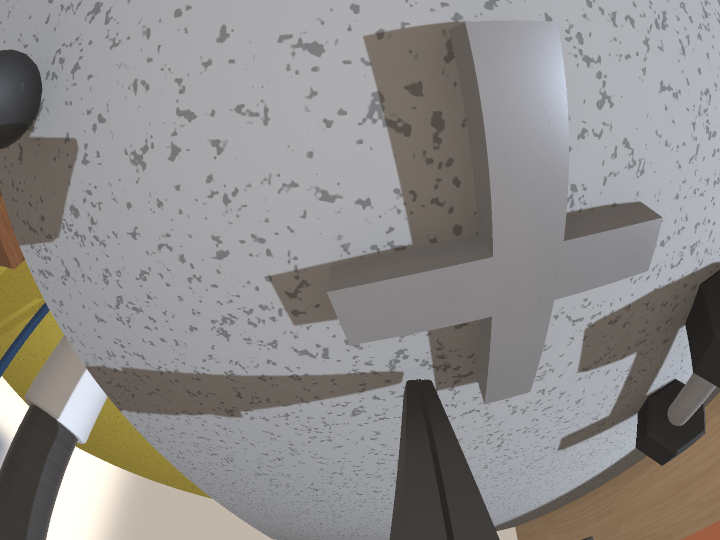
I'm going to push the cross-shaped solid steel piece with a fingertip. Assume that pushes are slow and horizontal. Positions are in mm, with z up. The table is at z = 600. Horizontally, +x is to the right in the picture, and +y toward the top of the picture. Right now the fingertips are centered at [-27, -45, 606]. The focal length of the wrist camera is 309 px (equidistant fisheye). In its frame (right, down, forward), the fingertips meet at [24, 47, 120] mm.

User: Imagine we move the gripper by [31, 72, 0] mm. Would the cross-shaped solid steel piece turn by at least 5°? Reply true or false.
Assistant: false
